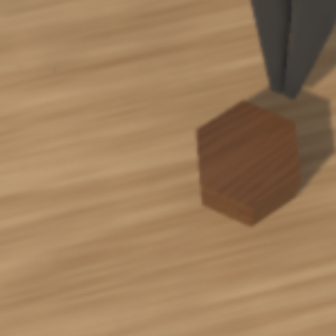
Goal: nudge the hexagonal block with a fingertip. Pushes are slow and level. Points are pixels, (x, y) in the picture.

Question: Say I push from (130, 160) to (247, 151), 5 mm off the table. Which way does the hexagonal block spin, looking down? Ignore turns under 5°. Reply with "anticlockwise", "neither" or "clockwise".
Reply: clockwise
